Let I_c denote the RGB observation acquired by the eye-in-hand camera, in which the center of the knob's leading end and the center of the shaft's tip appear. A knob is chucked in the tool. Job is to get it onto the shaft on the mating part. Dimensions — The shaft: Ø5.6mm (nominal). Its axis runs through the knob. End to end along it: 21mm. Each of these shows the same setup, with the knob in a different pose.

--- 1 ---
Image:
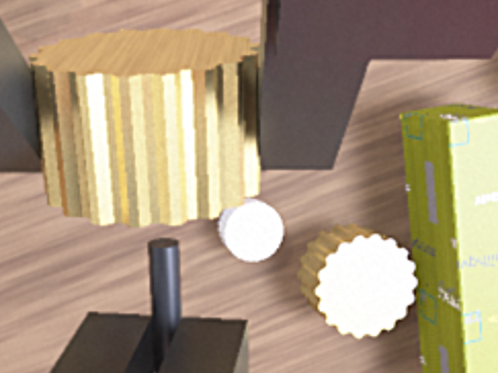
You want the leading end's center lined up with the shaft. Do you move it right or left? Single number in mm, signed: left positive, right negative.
-1
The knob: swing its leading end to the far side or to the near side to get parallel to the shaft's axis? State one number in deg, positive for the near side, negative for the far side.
+4
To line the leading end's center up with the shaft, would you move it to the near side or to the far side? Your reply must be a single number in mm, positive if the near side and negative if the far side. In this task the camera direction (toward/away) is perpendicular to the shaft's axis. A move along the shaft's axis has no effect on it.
-10
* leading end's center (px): (153, 185)
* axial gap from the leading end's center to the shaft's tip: 13 mm

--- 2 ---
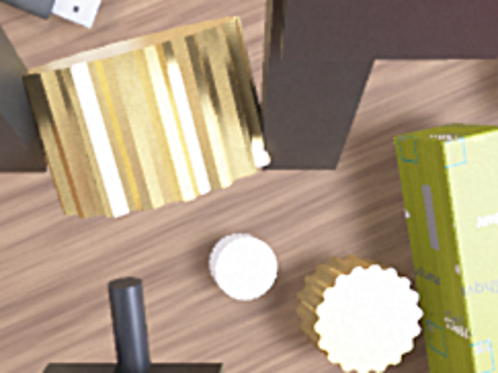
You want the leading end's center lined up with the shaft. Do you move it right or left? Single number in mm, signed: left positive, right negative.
+8
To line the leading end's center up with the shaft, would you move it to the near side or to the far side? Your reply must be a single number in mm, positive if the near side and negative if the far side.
+4
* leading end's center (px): (166, 180)
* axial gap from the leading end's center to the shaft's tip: 15 mm

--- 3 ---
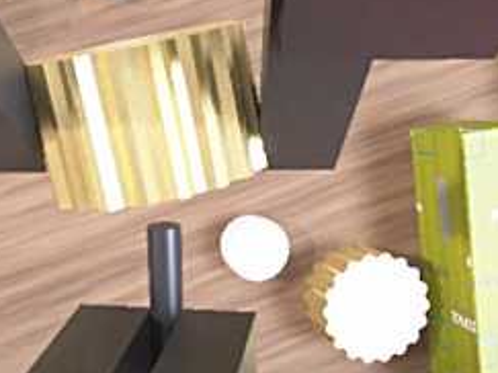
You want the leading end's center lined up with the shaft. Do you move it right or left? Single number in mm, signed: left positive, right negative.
0
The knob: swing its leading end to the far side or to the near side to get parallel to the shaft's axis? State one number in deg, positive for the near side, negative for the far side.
-1
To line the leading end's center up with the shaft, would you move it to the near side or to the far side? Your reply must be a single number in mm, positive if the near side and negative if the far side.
+1
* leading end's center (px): (162, 179)
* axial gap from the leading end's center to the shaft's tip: 7 mm
